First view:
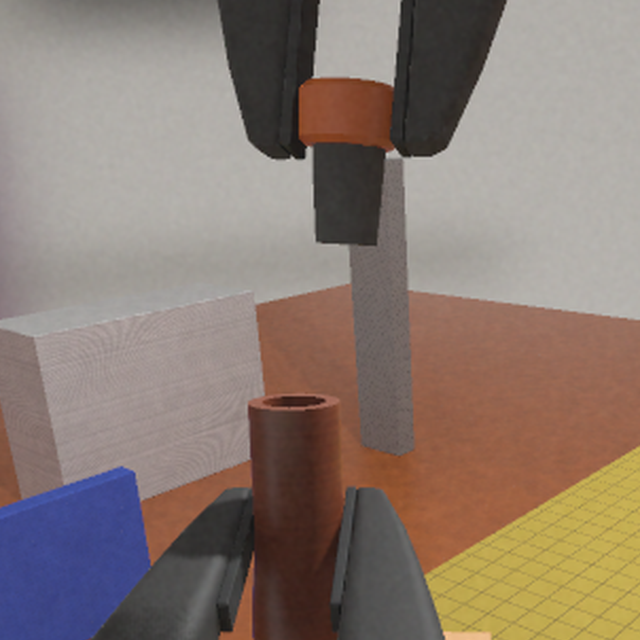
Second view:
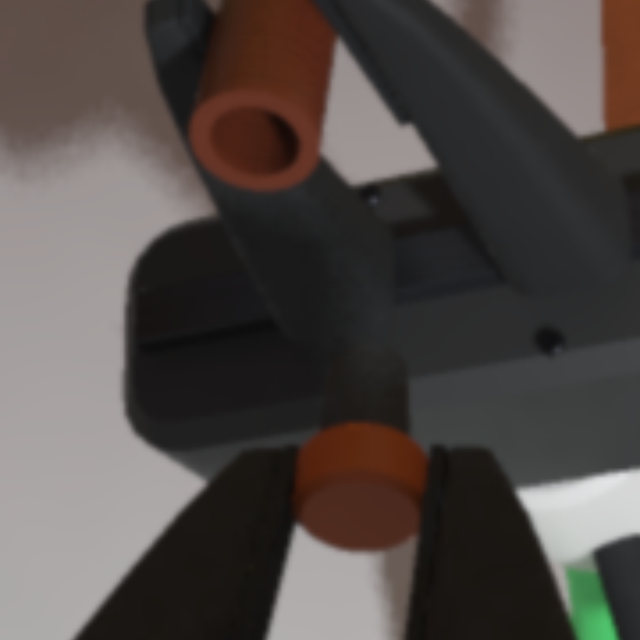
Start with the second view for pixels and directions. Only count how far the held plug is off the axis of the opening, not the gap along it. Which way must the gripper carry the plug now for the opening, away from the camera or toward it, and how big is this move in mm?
Toward the camera, 8.7 mm.
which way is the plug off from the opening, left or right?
right
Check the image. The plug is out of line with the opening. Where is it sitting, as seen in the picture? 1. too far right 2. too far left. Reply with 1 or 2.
1
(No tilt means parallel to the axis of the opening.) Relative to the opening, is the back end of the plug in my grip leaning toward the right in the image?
Yes
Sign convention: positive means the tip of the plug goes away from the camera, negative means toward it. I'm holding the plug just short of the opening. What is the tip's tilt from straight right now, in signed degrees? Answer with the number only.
3
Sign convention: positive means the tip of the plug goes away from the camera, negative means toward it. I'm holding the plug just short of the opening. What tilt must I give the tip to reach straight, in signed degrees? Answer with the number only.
-3
